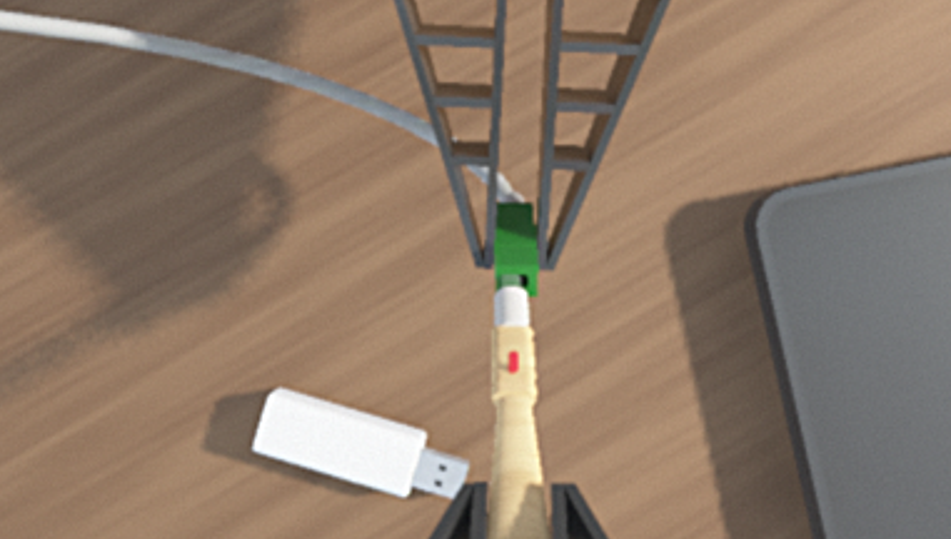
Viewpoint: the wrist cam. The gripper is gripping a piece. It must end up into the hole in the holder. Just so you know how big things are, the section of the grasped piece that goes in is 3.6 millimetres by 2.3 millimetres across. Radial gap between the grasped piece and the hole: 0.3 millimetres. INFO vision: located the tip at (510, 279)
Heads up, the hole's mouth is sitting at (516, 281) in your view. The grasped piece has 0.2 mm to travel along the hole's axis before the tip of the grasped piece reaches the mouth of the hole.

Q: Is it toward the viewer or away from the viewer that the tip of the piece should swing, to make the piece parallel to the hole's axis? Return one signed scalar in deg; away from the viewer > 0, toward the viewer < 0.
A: 1

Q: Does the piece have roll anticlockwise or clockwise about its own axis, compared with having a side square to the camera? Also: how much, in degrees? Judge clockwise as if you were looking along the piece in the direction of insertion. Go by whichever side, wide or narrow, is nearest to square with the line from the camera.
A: Unclear from this view: probably between 24 degrees clockwise and 10 degrees anticlockwise. A closer look or another angle would help.

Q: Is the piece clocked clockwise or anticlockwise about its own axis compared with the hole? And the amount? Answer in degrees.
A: Hard to tell from this view: probably between 10 degrees clockwise and 24 degrees anticlockwise. A closer look or another angle would help.

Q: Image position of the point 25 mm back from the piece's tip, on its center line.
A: (513, 371)

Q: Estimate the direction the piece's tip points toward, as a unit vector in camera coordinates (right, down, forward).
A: [-0.03, -0.38, 0.92]

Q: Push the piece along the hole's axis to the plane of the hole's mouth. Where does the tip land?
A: (510, 279)
